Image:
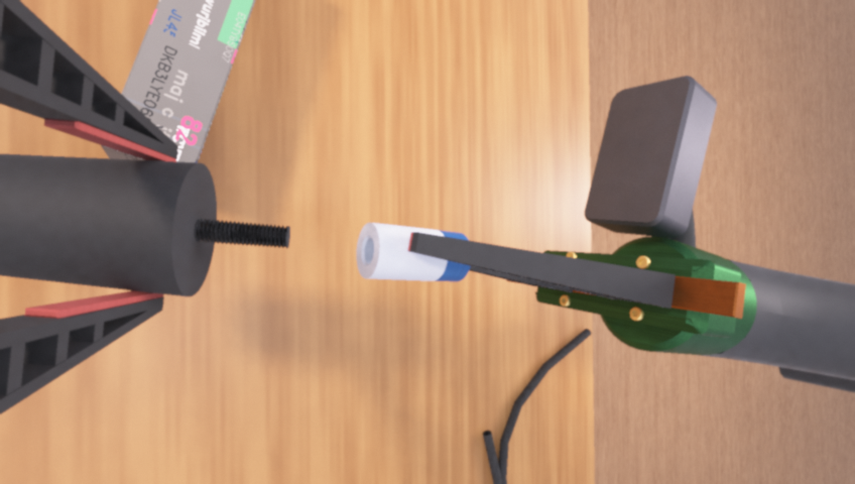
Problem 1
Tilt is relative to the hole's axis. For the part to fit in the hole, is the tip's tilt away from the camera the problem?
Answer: No
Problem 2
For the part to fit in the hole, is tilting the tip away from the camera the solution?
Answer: Yes
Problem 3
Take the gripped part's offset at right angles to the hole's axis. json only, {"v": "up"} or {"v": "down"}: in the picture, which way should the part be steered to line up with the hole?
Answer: {"v": "down"}
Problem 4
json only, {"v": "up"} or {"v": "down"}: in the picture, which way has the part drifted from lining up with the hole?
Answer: {"v": "up"}
